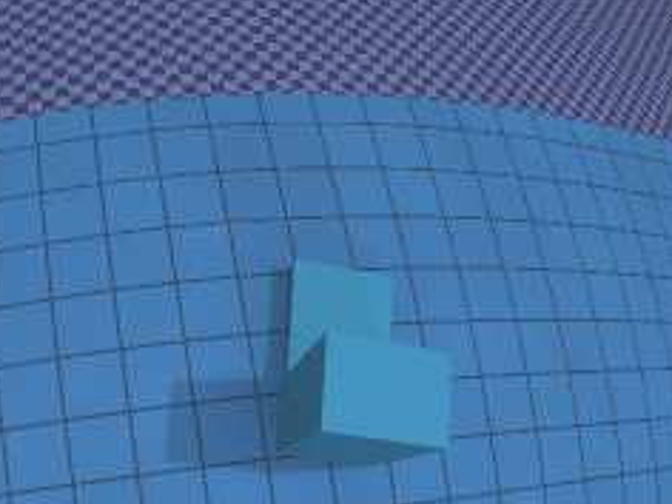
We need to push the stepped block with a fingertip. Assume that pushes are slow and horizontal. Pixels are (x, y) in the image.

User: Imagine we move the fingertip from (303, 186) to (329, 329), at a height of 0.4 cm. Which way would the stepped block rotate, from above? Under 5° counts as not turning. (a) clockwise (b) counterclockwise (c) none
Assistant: c
